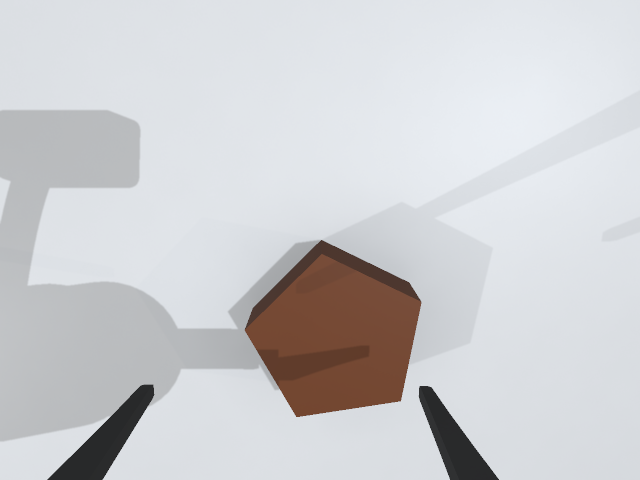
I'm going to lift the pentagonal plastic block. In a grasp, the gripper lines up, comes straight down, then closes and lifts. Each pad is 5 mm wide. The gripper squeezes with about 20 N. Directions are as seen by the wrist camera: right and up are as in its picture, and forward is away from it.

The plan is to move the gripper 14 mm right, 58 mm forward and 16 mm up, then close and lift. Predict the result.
It's held firmly, and lifts cleanly.
